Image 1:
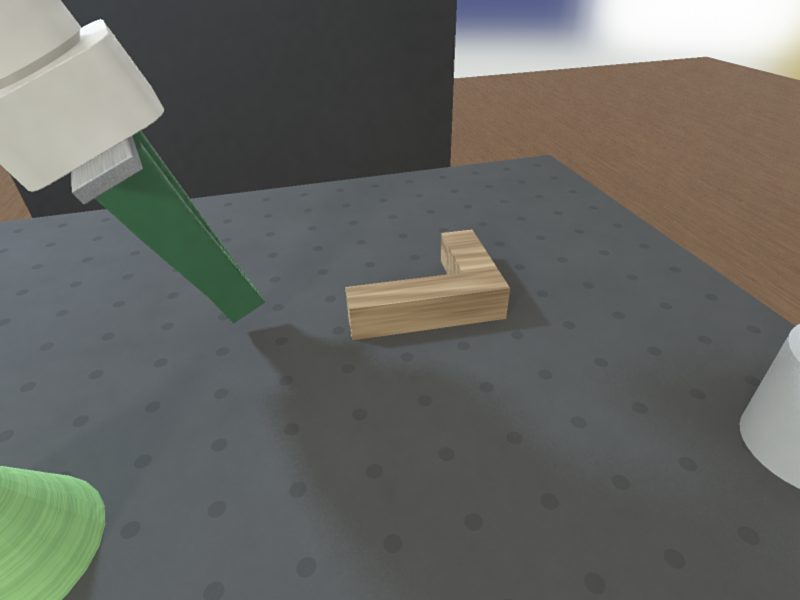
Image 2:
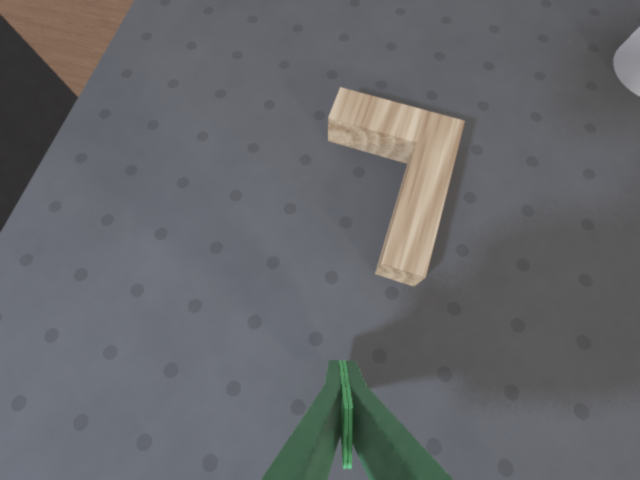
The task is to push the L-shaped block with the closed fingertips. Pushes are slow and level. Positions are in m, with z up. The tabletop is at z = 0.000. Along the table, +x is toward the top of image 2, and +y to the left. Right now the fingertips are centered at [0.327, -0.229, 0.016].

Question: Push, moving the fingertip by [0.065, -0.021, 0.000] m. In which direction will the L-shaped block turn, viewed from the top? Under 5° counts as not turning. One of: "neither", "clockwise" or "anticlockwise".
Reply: neither

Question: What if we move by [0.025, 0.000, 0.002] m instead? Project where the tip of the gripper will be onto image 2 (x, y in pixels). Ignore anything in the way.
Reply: [341, 325]
